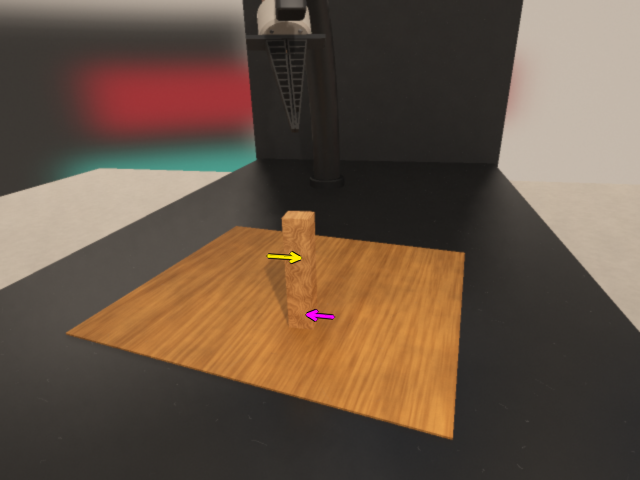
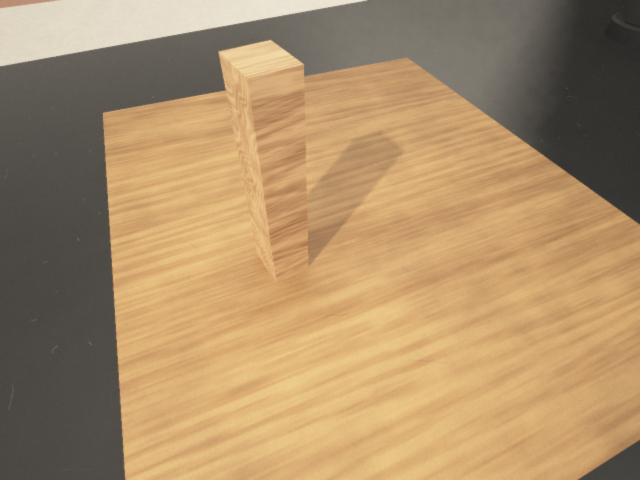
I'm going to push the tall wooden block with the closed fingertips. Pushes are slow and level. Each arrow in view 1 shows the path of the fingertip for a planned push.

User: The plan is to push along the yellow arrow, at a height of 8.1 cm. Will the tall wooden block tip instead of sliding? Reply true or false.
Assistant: true
